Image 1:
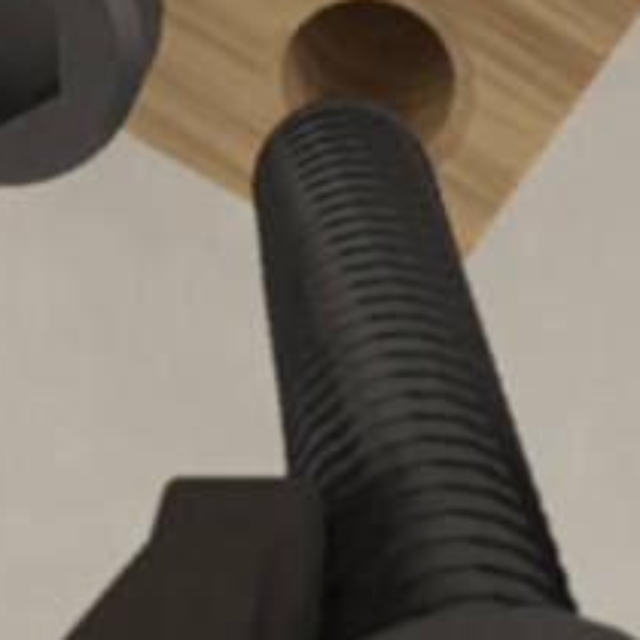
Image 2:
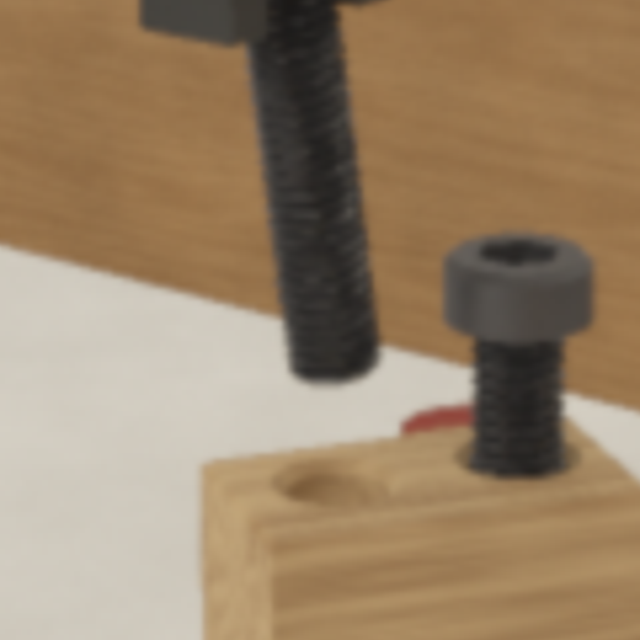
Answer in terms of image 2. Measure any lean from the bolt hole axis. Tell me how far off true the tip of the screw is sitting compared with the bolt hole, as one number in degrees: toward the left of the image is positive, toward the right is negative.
-6°
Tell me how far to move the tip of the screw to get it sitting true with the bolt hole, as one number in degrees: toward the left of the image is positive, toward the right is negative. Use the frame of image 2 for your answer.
6°
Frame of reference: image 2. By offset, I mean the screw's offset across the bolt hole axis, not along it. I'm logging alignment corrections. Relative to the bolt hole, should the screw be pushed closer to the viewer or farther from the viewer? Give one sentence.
It should be pushed closer to the viewer.
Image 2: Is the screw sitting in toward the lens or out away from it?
out
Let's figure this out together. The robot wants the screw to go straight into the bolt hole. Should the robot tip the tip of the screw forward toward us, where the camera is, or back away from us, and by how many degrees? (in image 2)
Forward toward us, 8 degrees.
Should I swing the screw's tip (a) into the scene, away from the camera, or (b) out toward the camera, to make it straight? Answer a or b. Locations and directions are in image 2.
b
